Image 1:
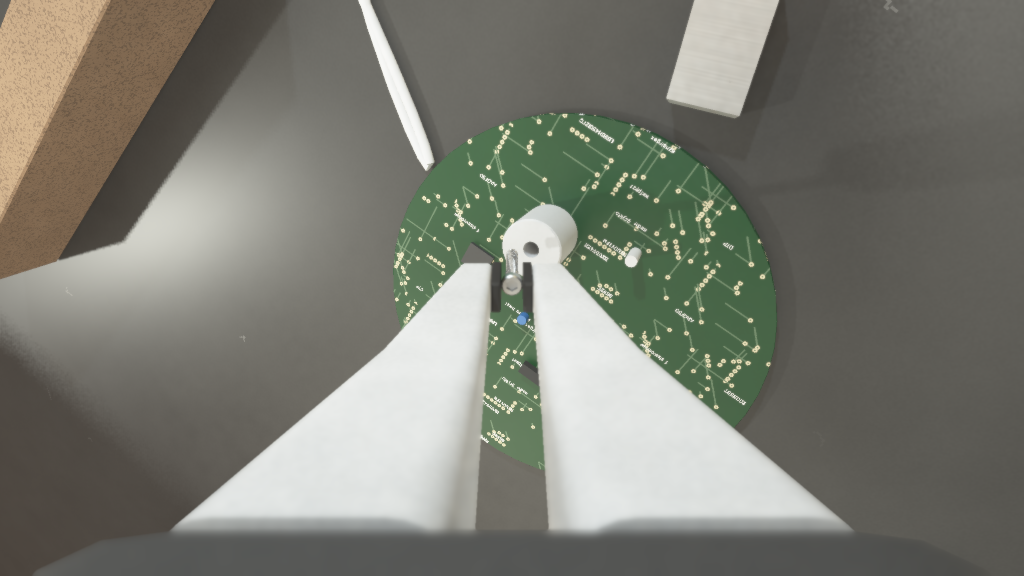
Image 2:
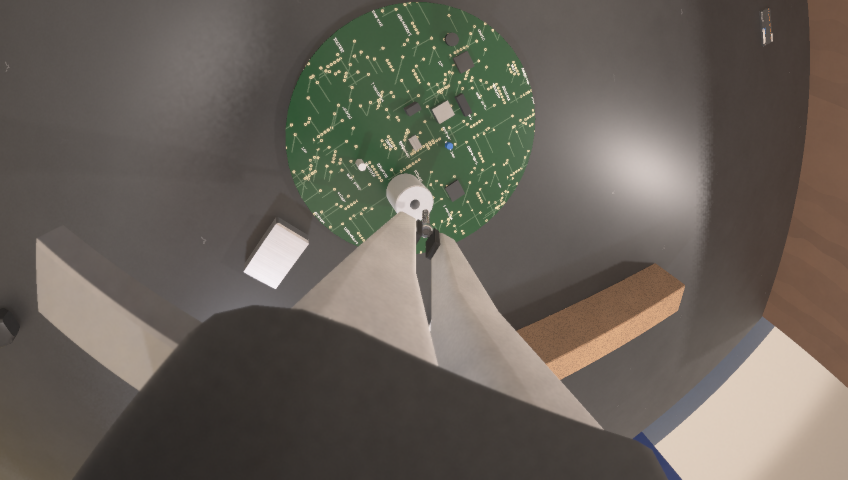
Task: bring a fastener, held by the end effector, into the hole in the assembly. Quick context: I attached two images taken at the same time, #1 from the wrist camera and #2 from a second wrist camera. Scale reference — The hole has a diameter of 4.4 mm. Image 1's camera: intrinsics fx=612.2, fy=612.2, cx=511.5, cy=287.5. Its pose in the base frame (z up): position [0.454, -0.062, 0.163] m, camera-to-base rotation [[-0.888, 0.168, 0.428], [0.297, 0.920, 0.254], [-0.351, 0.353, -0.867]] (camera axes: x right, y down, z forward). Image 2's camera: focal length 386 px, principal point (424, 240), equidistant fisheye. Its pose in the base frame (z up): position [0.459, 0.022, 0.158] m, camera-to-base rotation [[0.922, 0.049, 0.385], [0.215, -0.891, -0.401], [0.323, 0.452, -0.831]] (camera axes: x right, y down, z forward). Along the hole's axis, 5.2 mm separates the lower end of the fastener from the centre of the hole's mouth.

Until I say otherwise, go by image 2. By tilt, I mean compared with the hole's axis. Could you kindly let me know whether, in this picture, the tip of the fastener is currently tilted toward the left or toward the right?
The tip is tilted toward the right.
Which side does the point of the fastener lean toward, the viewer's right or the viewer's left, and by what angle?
The viewer's right, 19°
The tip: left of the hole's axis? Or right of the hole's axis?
Right
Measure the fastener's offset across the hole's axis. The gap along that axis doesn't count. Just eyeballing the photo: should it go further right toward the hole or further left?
It should go further left.
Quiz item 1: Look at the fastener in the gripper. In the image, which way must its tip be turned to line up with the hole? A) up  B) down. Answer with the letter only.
A
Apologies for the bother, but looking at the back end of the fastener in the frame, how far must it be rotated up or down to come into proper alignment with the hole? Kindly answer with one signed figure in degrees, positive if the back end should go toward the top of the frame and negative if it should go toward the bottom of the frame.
-9°
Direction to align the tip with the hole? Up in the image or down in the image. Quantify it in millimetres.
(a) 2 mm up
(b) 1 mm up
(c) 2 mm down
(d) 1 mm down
a
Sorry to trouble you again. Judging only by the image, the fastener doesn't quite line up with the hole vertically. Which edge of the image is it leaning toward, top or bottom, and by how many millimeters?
Bottom, 2 mm
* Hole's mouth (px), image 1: (531, 249)
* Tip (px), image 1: (512, 254)
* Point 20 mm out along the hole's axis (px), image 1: (503, 275)
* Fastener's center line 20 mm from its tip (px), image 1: (512, 279)
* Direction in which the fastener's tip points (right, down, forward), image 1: [0.00, -0.34, 0.94]
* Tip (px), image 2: (425, 212)
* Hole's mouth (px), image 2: (415, 204)
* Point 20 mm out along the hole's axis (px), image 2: (431, 224)
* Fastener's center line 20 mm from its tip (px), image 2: (425, 228)
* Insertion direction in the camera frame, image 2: [-0.32, -0.45, 0.83]
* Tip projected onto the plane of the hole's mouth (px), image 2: (421, 207)
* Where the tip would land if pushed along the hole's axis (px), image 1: (518, 247)
